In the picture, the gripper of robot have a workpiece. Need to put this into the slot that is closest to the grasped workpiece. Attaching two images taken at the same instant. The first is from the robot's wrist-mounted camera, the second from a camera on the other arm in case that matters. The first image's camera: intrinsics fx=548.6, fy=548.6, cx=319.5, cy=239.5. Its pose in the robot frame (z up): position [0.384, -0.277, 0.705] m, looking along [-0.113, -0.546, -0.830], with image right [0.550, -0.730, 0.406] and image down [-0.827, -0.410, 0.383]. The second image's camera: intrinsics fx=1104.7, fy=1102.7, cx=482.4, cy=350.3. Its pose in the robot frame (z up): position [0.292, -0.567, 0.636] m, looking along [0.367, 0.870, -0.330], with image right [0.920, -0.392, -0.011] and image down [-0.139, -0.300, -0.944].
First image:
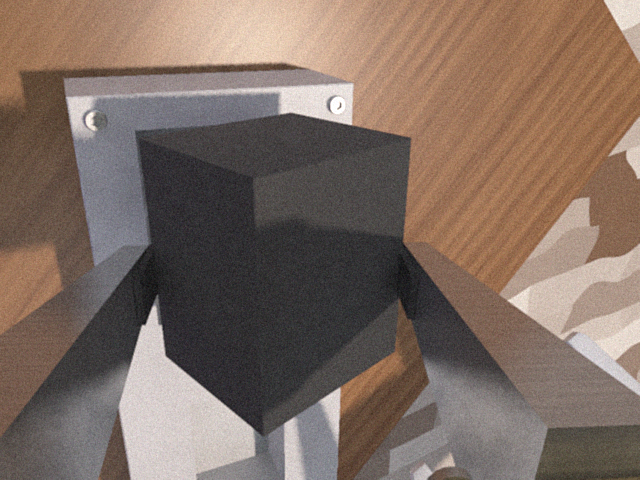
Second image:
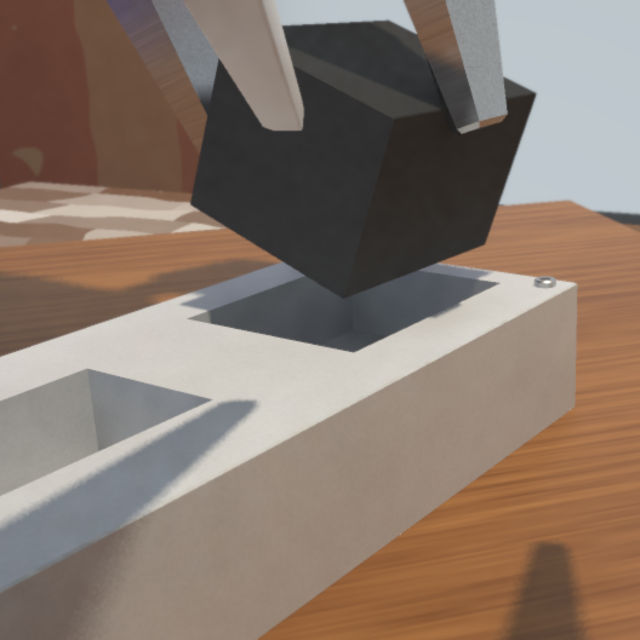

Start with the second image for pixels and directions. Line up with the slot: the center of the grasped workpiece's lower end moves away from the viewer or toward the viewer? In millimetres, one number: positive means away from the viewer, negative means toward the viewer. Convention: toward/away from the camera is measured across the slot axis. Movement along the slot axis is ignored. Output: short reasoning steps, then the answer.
The second image: leading end at (346, 226), slot at (351, 300)
The first image: leading end at (228, 231), slot at (229, 224)
Let g be the gap along the axis, d the offset away from the second image's camera, and s the offset to the right in the second image
s ≈ -0.3 mm
In the second image it looks 16.3 mm out along the axis: 0.96 g + 0.28 d = 16.3
In the first image it looks 1.5 mm out along the axis: 0.45 g - 0.89 d - 0.12 s = 1.5
Solving: g = 15.2 mm, d = 6.0 mm
Final answer: -6.0

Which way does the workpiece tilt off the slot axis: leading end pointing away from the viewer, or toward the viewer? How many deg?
12° away

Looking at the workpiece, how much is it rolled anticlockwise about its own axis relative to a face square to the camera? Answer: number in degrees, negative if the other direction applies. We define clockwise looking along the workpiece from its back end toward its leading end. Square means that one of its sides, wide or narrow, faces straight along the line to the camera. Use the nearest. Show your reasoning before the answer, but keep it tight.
Across its leading end, its midline runs from (275, 185) to (420, 270)
Square to the camera, that would run from (252, 200) to (437, 252)
So it's rolled about 33° clockwise
Final answer: -33

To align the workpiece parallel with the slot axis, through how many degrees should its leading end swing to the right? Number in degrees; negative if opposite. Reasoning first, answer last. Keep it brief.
Leading end at (346, 226)
30 mm back along its center line: (380, 99)
If it were straight, that would be at (338, 88)
The difference has a component of 41.0 px to the right
At about 4.78 px/mm, that's 41.0 / 4.78 = 8.6 mm
Its back end leans asin(8.6 / 30) = 17° that way, so its leading end points to the left
Final answer: 17
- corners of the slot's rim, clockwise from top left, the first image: (134, 130), (302, 118), (301, 296), (158, 325)
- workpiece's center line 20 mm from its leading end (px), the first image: (281, 256)
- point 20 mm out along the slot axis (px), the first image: (250, 253)
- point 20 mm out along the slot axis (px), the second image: (346, 210)
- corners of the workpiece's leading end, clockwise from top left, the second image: (189, 205), (348, 169), (484, 245), (343, 299)
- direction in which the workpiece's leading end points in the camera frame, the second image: [-0.30, 0.83, 0.47]
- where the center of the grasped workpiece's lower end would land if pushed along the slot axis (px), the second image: (349, 292)
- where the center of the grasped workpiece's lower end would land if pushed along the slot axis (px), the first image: (214, 210)
